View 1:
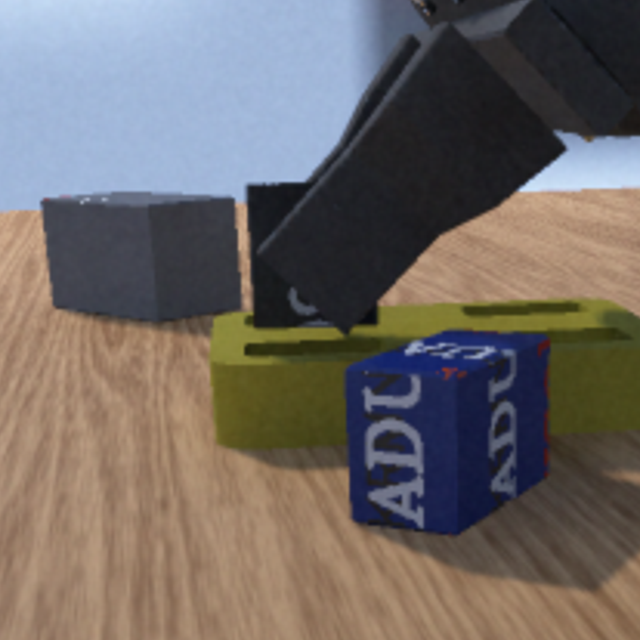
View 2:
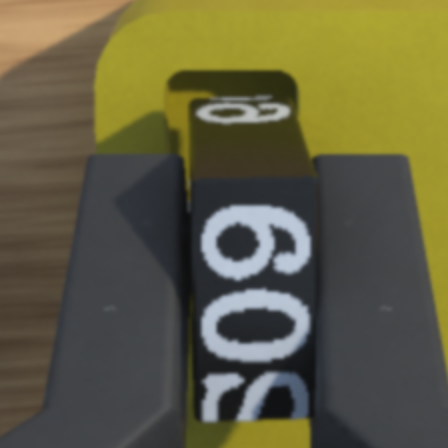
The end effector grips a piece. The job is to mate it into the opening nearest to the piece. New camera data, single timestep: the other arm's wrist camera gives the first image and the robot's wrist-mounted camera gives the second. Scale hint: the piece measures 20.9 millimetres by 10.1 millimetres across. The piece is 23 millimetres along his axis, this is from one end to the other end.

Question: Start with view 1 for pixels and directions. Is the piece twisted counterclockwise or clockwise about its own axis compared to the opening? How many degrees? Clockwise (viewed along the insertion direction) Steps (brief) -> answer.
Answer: Across its leading end, its midline runs from (253, 326) to (377, 322)
Matched to the opening, that would run from (253, 326) to (377, 322)
So it's rolled about 0°
Answer: 0 deg
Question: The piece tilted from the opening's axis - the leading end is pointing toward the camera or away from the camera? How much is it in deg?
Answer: toward, 3 deg
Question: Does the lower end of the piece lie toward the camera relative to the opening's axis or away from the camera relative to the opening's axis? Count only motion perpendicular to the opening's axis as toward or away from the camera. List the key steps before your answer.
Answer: View 1: leading end at (315, 324), opening at (316, 346)
View 2: leading end at (240, 199), opening at (231, 186)
Let g be the gap along the axis, d the offset away from view 1's camera, and s the offset to the right in view 1
s ≈ 0.1 mm
In view 1 it looks 3.7 mm out along the axis: 0.98 g + 0.17 d = 3.7
In view 2 it looks 0.9 mm across the axis (right is positive): 1.0 d = 0.9
Solving: g = 3.6 mm, d = 0.9 mm
Answer: away
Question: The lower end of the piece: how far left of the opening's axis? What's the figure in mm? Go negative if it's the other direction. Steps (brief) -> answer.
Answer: Leading end at (315, 324), opening at (316, 346)
Gap along the axis ≈ 3.6 mm
Pushed straight in, it lands at (316, 345)
Its miss has a component of 0.4 px right
Scale that way ≈ 5.89 px/mm
Offset = 0.4 / 5.89 = 0.1 mm
Answer: -0.1
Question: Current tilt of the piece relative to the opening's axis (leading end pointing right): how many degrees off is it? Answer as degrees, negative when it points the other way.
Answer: 0
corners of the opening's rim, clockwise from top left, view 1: (244, 343), (383, 337), (391, 350), (244, 357)
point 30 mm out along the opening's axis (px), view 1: (306, 161)
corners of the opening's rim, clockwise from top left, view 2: (163, 69), (298, 69), (297, 299), (166, 299)
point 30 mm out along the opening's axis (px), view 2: (226, 317)
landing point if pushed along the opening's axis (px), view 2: (240, 187)
